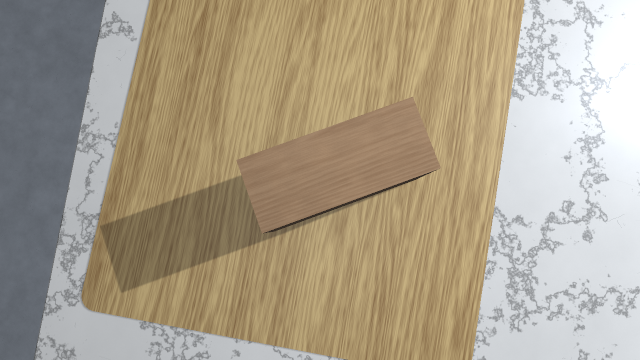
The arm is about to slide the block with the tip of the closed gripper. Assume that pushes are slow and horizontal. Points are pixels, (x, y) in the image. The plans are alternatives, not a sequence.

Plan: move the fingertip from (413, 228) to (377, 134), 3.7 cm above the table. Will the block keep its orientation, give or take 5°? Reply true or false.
false

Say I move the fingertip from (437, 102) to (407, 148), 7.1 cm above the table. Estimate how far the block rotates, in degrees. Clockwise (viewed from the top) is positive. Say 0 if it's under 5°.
10
